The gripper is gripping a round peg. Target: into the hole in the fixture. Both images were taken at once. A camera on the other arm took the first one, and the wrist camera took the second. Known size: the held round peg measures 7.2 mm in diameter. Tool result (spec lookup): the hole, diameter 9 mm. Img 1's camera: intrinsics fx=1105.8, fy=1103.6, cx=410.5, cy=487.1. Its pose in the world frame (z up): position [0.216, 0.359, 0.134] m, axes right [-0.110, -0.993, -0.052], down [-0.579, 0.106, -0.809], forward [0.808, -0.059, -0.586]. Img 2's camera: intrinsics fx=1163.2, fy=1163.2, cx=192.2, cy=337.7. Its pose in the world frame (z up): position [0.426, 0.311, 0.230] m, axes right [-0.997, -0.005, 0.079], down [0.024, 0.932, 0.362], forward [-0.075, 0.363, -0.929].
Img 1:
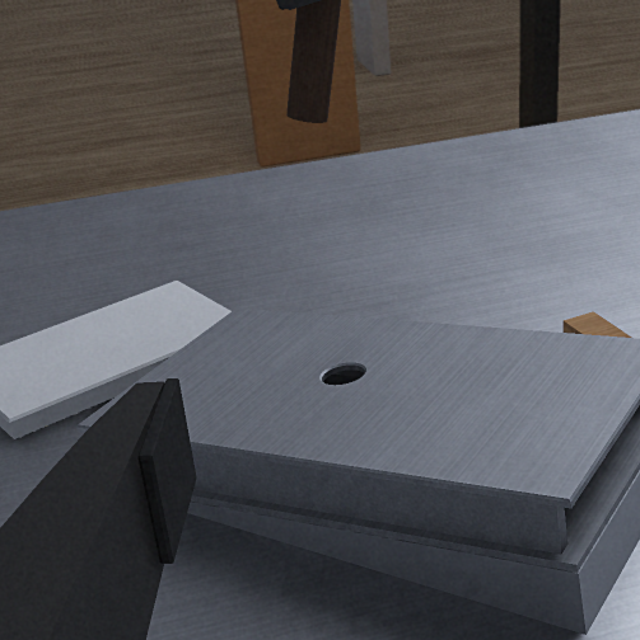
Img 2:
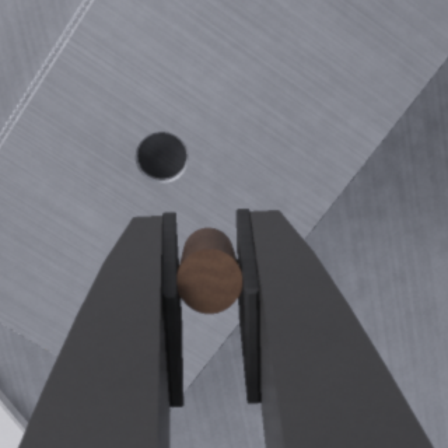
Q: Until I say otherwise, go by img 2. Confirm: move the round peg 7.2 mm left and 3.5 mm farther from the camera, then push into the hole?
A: No. Tilt the round peg's tail end 18 degrees farther from the camera, pivoting on its tip. Then make that move, and slide it straight in.
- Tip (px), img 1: (307, 117)
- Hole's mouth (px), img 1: (342, 373)
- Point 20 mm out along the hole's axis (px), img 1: (323, 283)
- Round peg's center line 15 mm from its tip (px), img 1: (316, 26)
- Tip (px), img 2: (208, 253)
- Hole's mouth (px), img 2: (162, 157)
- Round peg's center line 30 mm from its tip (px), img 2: (209, 274)
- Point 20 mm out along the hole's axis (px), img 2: (160, 195)
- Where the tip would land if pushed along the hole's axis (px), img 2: (201, 138)
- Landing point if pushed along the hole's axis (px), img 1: (362, 385)

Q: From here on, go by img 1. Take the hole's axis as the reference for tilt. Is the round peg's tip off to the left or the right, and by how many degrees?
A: The left, 18°

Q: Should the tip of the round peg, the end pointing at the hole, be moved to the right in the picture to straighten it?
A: Yes
